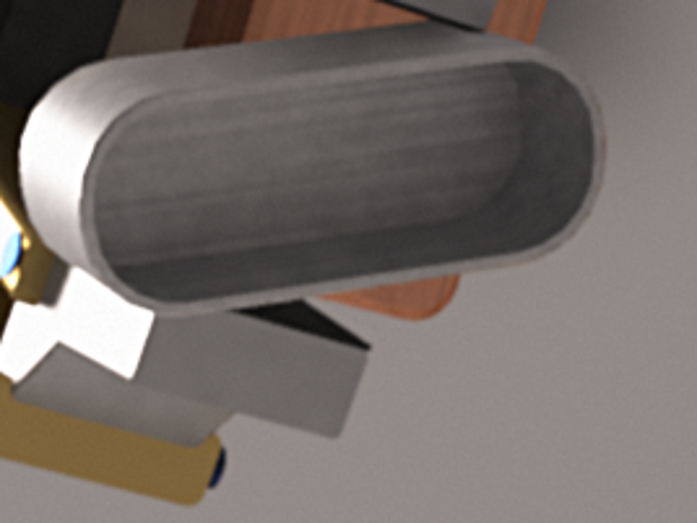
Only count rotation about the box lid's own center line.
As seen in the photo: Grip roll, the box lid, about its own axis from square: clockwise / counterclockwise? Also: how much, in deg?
Counterclockwise, 24°
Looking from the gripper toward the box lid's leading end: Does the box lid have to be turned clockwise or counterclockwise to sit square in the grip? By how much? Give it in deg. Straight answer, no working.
Counterclockwise, 24°
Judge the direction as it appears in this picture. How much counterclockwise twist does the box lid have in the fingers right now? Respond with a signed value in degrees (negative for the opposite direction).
24
